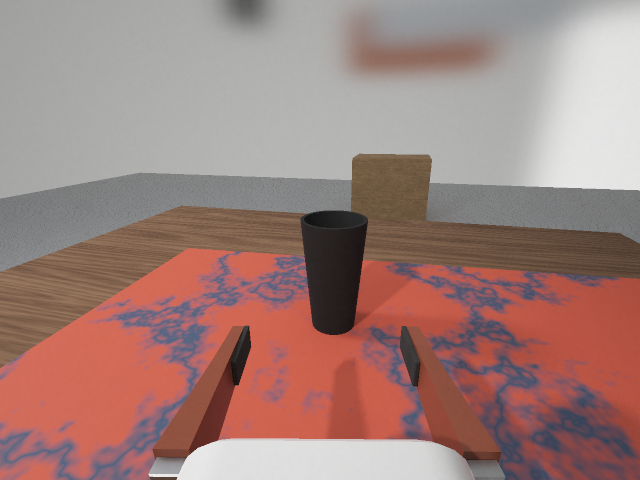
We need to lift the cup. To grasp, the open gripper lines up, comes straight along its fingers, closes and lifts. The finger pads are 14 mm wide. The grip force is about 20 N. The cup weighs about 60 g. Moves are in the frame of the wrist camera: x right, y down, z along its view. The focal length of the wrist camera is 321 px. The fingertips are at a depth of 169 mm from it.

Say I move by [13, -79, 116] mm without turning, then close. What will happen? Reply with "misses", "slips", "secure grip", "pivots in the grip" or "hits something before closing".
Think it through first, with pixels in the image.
Open fingertips: [293, 208] and [382, 207]
Their height above the table: 124 mm
Way in: clear.
Between the pads: nothing. They close 5 mm to the side of it.
Answer: misses

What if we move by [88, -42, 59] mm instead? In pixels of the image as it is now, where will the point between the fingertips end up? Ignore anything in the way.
[446, 252]

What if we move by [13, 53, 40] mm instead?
[344, 399]

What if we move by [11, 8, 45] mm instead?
[340, 327]

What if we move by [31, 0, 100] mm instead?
[359, 300]
